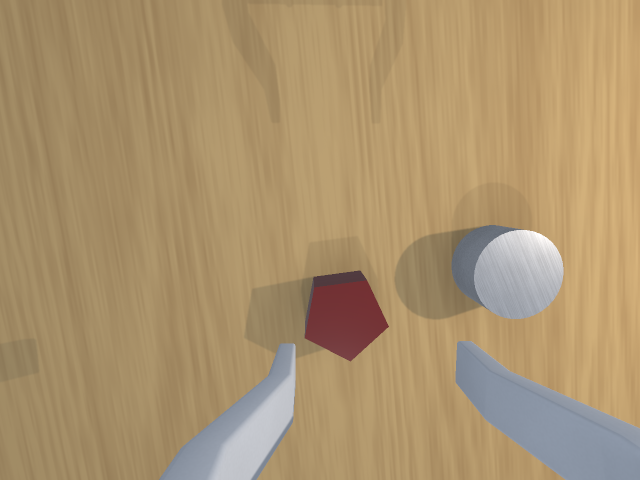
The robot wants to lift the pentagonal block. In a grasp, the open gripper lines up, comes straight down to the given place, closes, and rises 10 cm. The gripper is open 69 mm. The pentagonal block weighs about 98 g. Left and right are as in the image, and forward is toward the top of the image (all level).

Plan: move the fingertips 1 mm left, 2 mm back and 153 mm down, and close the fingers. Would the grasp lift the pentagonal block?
Yes

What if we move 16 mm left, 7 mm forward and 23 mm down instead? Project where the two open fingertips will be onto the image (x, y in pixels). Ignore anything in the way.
(264, 330) and (406, 328)

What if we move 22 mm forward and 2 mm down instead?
(295, 314) and (456, 312)

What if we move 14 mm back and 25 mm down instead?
(297, 368) and (434, 366)

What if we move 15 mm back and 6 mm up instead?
(295, 405) and (459, 403)

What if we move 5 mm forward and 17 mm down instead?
(296, 337) and (442, 335)

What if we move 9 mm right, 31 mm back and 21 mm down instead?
(315, 405) and (454, 402)

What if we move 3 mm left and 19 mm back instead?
(289, 408) and (447, 405)

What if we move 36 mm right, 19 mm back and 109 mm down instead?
(350, 320) and (444, 319)
